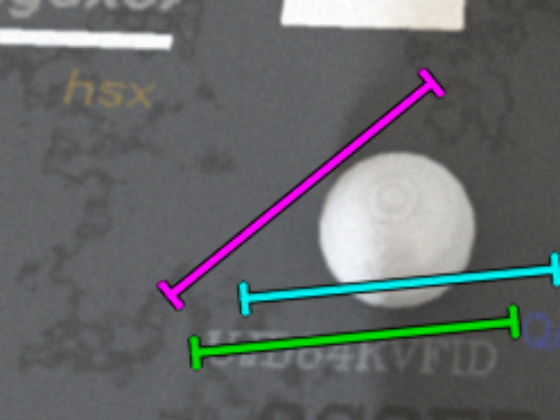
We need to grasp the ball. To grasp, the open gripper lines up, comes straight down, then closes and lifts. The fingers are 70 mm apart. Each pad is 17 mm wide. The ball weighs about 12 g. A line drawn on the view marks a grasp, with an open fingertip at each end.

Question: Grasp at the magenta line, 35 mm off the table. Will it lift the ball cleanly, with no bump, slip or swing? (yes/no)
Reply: no
